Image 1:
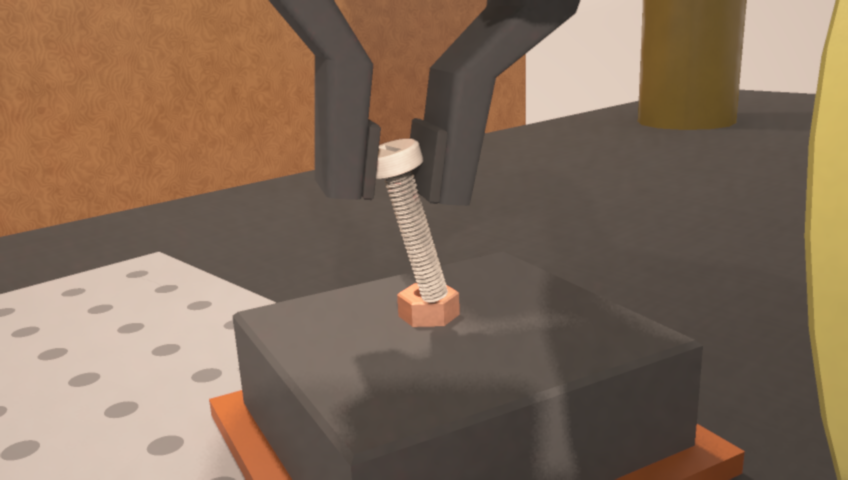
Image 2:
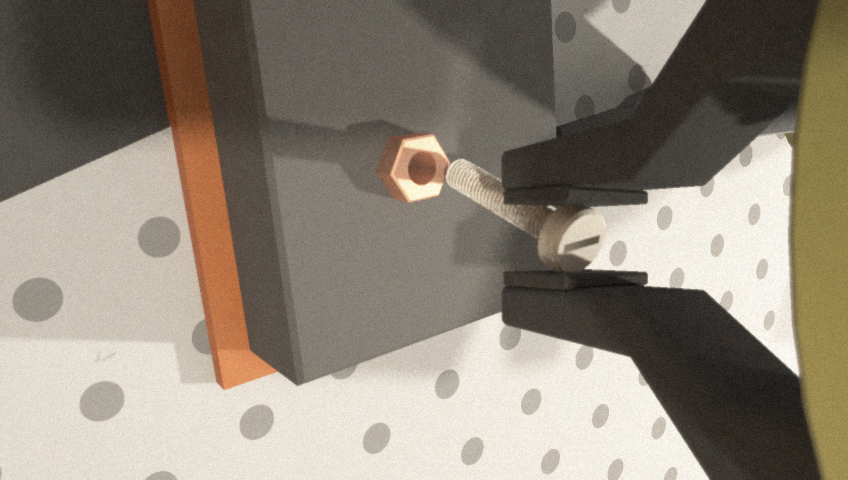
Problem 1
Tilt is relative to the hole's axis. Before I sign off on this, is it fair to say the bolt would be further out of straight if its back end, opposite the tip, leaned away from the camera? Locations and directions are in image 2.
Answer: Yes
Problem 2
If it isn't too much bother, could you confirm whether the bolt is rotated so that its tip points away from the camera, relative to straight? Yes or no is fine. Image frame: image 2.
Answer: No
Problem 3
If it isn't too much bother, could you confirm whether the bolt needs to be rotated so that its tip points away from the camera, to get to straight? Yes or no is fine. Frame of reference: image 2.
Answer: Yes
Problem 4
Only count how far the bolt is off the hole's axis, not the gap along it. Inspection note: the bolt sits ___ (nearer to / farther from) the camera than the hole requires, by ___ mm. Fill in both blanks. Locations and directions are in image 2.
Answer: Farther from, 7.1 mm
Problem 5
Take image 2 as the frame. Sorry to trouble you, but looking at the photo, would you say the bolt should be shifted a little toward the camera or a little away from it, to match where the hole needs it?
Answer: toward
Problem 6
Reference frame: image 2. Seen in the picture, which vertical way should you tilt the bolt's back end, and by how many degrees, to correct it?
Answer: Up, 14.0°
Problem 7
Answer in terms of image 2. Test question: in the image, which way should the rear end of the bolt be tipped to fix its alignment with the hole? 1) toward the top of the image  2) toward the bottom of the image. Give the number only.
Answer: 1
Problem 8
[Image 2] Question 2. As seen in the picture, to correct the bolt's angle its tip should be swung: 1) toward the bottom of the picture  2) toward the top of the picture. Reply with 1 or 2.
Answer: 1
